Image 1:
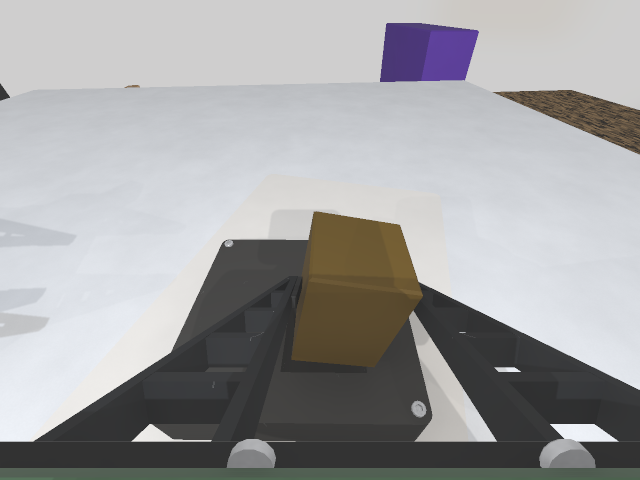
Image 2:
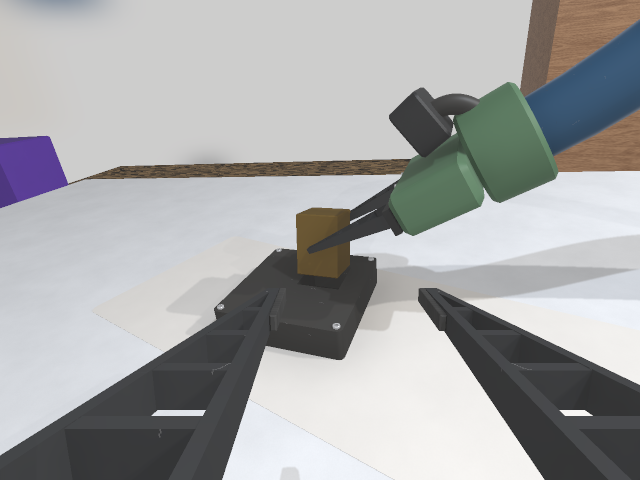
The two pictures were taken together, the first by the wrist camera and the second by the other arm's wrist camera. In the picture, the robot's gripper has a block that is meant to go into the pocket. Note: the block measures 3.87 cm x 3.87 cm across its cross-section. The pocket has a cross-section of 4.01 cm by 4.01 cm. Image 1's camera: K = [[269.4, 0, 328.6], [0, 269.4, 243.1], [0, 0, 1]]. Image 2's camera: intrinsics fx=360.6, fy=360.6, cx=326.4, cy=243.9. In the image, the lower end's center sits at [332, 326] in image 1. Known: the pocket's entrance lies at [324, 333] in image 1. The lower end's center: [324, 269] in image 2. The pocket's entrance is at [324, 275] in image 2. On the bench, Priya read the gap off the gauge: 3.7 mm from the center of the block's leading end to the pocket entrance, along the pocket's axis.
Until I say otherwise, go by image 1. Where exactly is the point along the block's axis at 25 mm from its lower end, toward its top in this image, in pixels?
[343, 297]

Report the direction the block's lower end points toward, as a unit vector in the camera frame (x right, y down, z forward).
[-0.19, 0.74, 0.65]

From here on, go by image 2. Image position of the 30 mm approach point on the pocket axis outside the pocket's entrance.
[322, 247]

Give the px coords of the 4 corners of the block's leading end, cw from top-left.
[299, 274], [313, 262], [348, 266], [337, 278]

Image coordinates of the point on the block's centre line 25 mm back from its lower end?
[324, 244]

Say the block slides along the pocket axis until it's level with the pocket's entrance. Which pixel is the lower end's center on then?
[324, 273]

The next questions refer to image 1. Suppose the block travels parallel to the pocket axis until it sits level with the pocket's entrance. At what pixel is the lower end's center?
[332, 330]

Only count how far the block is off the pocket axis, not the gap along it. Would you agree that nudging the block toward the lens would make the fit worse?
No

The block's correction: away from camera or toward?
Toward the camera.

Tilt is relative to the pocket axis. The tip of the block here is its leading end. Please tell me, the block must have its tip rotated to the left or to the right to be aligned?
To the right.

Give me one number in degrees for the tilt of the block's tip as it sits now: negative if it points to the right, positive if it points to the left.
+11°
